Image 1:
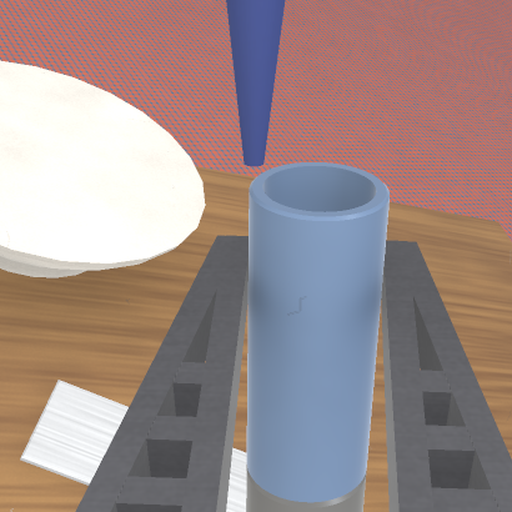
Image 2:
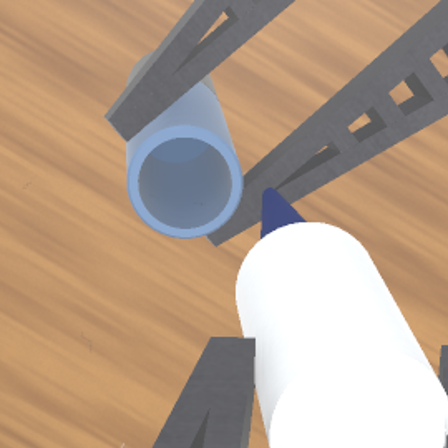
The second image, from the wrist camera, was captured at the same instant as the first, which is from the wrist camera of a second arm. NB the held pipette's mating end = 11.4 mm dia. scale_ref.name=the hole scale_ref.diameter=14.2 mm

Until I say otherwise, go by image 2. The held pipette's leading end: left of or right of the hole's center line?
Right
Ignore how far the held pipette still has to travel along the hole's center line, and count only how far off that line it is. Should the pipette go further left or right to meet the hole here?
left
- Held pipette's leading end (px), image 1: [253, 162]
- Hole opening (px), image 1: [319, 187]
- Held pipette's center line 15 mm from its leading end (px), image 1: [255, 30]
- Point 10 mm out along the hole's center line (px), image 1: [323, 111]
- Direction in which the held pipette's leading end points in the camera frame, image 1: [-0.03, 0.87, 0.49]
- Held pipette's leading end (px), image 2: [270, 195]
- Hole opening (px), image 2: [185, 183]
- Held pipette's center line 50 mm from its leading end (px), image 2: [314, 309]
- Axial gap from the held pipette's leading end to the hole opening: 7 mm
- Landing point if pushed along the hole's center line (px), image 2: [265, 183]
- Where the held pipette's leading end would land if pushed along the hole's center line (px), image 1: [253, 218]
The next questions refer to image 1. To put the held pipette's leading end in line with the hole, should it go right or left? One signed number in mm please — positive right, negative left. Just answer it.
8
